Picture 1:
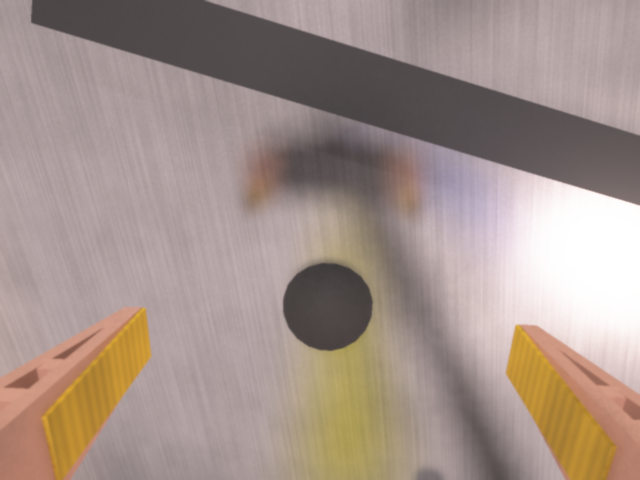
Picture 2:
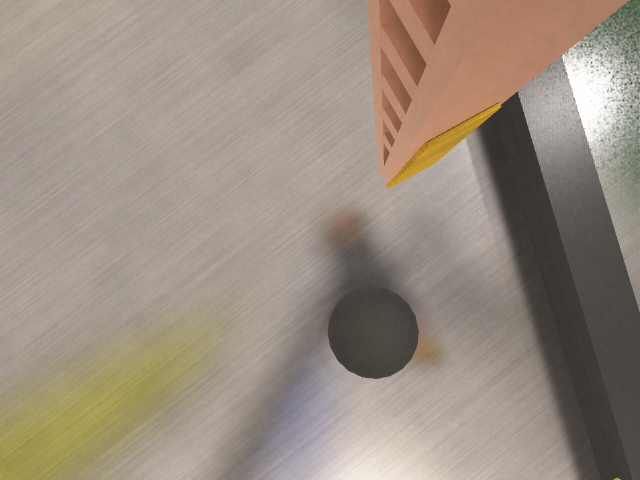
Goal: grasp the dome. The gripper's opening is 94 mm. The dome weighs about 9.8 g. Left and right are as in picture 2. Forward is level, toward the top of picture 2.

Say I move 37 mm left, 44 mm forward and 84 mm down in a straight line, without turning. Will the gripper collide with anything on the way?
Yes
